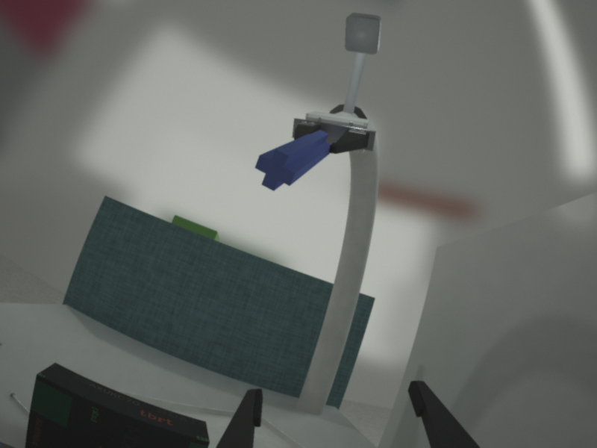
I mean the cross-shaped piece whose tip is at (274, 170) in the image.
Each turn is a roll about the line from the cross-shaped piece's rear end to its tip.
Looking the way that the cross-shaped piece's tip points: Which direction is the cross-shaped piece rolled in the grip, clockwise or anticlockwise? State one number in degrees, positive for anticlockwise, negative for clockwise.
17

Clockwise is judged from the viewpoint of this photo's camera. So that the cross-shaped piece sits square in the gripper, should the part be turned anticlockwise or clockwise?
Anticlockwise

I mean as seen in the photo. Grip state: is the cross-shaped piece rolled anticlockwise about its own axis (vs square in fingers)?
No

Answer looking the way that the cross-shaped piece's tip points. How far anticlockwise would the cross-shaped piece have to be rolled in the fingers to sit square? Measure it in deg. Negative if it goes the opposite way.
-17
